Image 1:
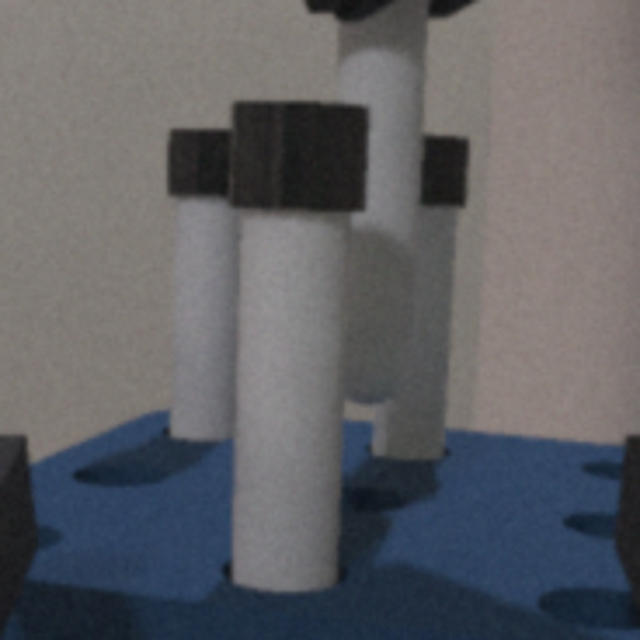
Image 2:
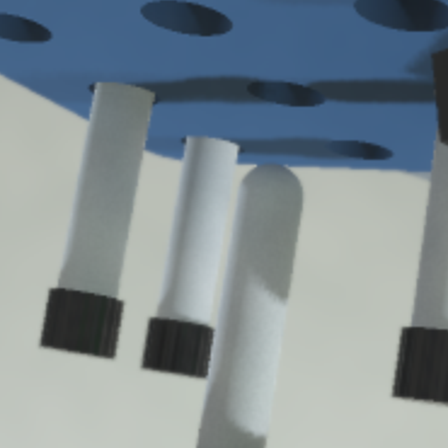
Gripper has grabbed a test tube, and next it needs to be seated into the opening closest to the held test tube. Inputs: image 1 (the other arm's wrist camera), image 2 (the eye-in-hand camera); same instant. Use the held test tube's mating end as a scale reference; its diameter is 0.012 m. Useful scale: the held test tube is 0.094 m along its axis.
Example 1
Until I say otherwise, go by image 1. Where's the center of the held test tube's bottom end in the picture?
(366, 403)

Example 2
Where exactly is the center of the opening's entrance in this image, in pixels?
(358, 499)

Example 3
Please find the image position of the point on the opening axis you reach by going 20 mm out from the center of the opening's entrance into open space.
(364, 358)

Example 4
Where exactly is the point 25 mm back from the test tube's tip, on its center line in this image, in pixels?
(374, 222)

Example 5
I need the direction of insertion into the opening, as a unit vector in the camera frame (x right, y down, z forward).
[-0.04, 0.96, 0.27]

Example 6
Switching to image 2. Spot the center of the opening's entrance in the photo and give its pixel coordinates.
(286, 94)

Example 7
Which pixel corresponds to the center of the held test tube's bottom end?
(275, 165)

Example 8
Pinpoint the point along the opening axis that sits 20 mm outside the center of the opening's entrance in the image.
(269, 199)

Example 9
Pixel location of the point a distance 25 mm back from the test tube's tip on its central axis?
(253, 301)

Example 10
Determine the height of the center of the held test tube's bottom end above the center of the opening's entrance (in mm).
14

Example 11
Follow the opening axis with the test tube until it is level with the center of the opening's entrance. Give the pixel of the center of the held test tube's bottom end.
(287, 93)

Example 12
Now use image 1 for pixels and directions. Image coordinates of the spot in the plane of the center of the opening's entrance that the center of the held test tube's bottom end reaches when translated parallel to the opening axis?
(361, 500)
